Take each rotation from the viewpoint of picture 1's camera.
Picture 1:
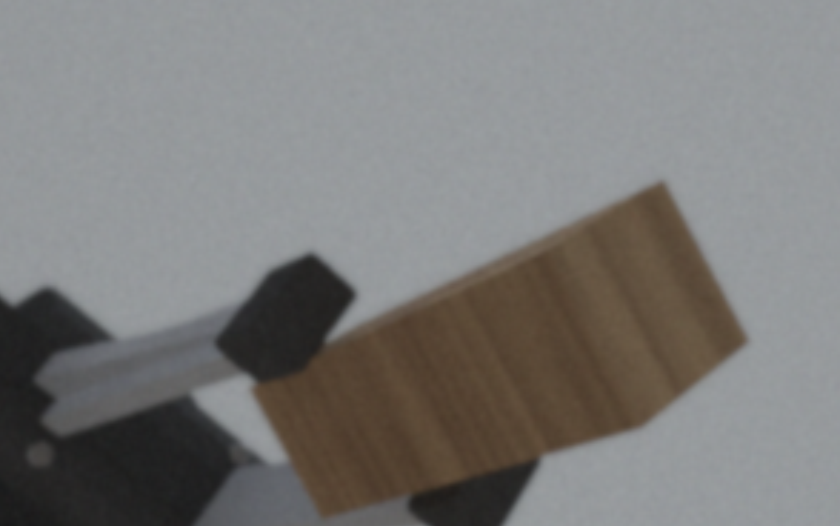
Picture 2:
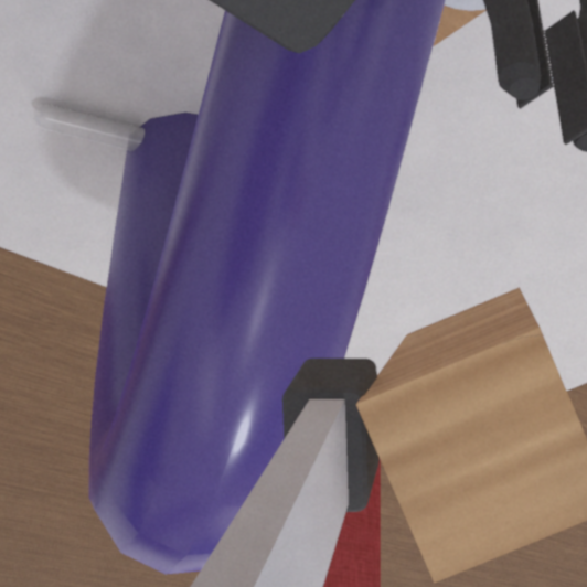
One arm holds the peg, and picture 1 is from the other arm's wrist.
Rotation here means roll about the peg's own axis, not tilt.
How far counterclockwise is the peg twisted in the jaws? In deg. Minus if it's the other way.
-23
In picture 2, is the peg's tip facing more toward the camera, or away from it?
away
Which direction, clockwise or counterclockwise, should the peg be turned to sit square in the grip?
counterclockwise
